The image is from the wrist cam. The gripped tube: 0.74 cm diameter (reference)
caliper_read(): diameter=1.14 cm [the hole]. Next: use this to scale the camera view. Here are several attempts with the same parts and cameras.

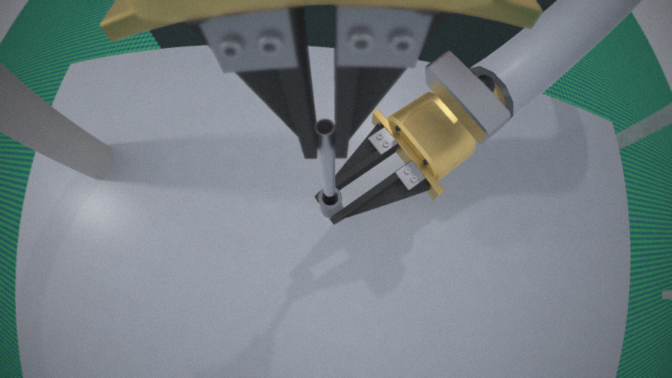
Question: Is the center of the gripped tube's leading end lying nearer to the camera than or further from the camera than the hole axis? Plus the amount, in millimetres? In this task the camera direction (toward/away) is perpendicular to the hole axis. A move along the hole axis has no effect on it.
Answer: 0.0 mm

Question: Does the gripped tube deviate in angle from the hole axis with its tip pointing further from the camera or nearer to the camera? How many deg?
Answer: 0 degrees

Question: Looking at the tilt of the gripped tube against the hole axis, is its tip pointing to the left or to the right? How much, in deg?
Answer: 0 degrees
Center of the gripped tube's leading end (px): [329, 190]
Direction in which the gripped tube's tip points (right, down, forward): [0.00, 0.30, 0.96]

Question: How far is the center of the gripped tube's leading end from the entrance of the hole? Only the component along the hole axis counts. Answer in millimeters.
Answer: Can't tell exactly from this far: roughly 0 to 21 mm. A closer look would settle it.

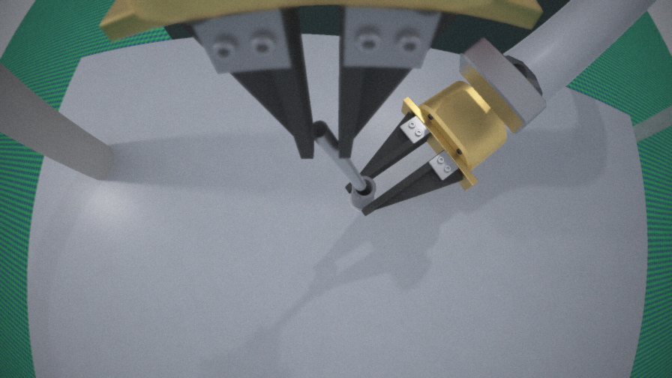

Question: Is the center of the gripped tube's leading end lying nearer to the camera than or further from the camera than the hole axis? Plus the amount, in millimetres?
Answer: 1.2 mm nearer

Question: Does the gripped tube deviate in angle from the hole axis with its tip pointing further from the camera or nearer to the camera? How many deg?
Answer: 4 degrees further

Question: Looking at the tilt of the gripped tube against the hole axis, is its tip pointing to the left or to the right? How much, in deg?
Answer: 13 degrees right
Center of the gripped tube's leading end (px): [360, 185]
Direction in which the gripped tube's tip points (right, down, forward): [0.27, 0.24, 0.93]
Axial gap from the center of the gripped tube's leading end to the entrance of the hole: 7.6 mm

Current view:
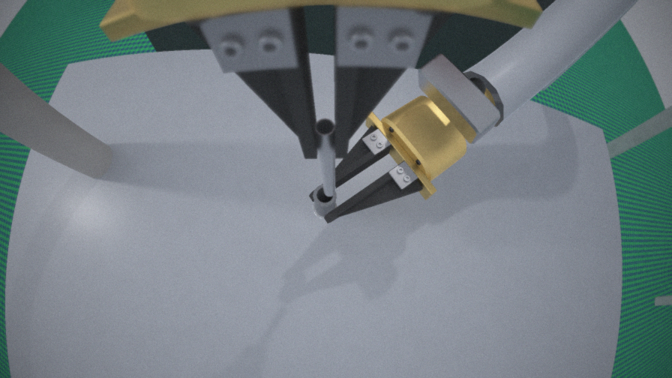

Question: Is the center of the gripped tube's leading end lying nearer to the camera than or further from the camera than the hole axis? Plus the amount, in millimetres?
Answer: 3.3 mm nearer

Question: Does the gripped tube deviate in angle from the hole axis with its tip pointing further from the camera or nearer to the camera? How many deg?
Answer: 2 degrees further

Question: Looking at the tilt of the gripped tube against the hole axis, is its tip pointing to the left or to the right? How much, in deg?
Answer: 2 degrees right
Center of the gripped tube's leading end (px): [329, 190]
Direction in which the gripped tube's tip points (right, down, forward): [0.00, 0.30, 0.96]
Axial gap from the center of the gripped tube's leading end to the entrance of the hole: 18.1 mm

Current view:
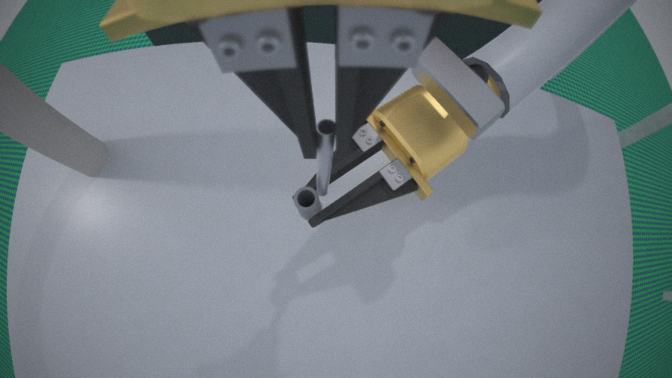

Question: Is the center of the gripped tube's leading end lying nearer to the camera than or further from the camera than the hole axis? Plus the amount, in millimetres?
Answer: 2.1 mm further

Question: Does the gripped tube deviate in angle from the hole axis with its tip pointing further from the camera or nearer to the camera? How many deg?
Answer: 1 degree further

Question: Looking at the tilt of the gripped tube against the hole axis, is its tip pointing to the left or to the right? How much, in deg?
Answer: 3 degrees left
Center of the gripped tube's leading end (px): [322, 190]
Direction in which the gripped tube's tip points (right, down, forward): [-0.06, 0.29, 0.95]
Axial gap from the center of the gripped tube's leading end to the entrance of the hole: 0.4 mm
